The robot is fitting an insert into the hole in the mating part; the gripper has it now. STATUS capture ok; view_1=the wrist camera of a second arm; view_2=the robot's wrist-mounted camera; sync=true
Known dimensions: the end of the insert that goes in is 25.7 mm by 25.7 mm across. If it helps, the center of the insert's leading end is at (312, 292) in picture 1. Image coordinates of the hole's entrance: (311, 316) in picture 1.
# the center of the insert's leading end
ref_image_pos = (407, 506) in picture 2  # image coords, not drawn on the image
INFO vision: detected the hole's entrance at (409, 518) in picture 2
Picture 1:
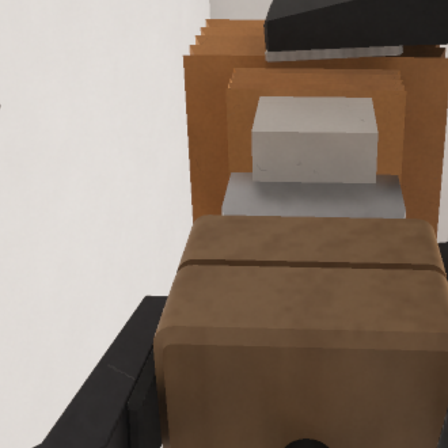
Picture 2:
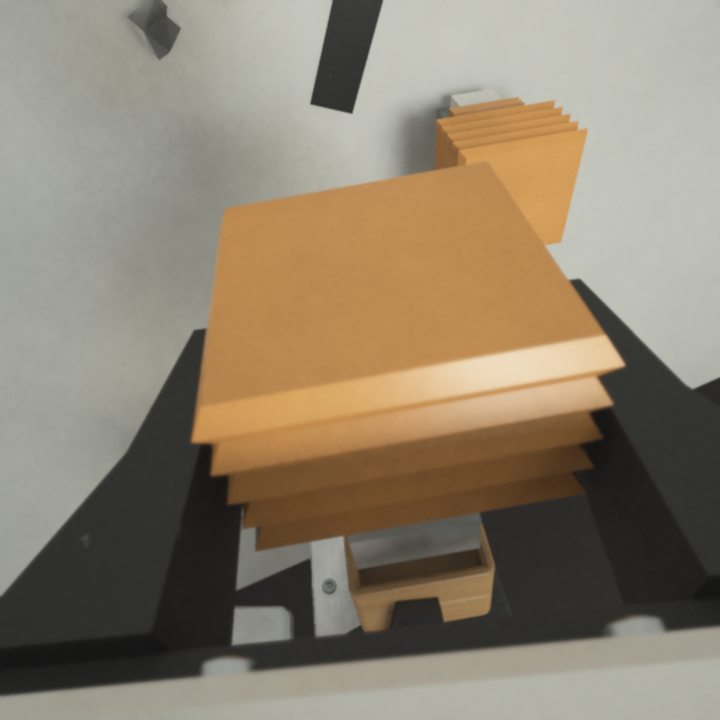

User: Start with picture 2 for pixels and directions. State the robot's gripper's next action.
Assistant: It's lined up and straight, so guide it straight in.

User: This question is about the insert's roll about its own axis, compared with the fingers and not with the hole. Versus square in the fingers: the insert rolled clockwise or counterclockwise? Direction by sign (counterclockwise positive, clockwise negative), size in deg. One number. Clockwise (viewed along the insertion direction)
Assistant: 4.0

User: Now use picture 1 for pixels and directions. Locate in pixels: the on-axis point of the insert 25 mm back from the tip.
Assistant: (314, 207)

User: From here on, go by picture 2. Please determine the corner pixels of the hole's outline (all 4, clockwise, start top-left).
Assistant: (346, 479), (452, 460), (482, 563), (359, 585)

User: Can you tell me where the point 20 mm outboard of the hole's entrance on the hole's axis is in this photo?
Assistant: (403, 469)

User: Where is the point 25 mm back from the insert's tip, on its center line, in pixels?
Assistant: (398, 439)

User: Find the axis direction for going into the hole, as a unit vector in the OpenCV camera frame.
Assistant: [0.13, 0.70, 0.70]

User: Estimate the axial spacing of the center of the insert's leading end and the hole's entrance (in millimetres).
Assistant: 5.2

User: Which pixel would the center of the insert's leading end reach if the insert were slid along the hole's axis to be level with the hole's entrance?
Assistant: (409, 518)

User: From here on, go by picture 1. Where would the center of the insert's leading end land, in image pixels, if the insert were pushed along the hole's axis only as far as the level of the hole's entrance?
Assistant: (311, 315)
